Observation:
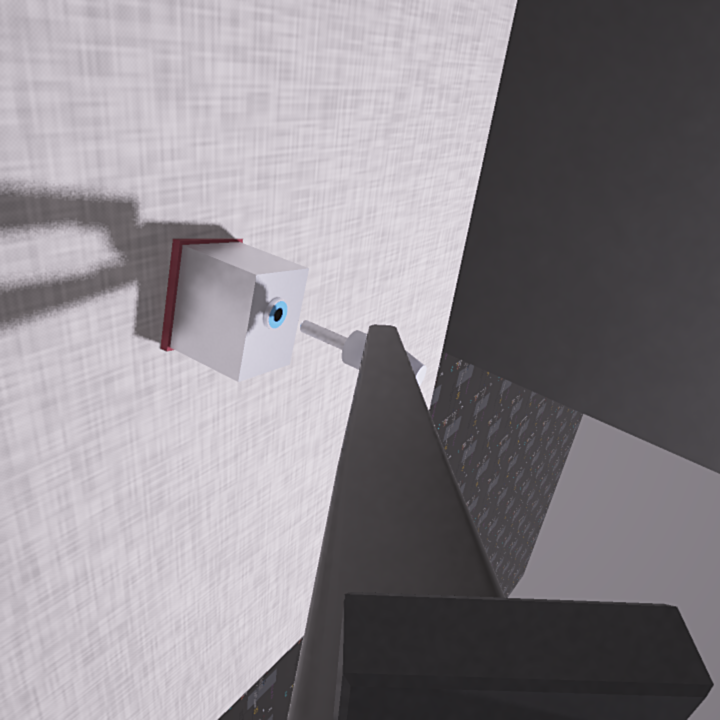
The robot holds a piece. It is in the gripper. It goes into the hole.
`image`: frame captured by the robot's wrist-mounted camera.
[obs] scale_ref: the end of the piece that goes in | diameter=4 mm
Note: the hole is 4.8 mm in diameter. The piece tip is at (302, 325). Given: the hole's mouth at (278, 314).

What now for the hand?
It's lined up and straight, so push it straight in.
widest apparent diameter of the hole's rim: 15 px
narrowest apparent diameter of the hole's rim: 9 px
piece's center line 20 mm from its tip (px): (357, 349)
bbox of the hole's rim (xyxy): [273, 307, 283, 322]
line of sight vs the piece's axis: 59°
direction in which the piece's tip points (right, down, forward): [-0.83, -0.37, 0.41]
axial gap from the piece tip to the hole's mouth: 9.3 mm
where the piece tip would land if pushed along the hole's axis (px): (278, 315)
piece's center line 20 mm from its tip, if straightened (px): (357, 349)
